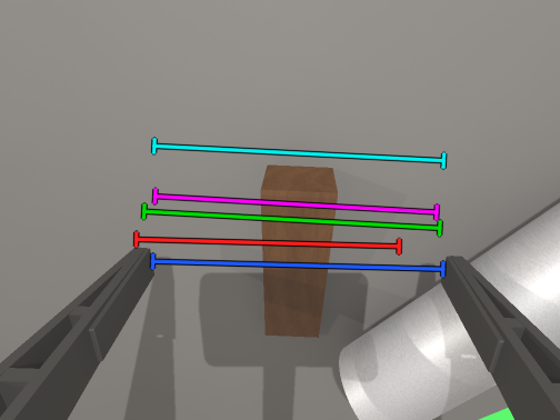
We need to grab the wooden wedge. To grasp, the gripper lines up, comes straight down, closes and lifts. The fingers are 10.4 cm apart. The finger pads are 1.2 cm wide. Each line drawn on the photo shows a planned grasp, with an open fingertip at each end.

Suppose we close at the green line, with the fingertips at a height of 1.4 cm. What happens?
It's held firmly, and lifts cleanly.
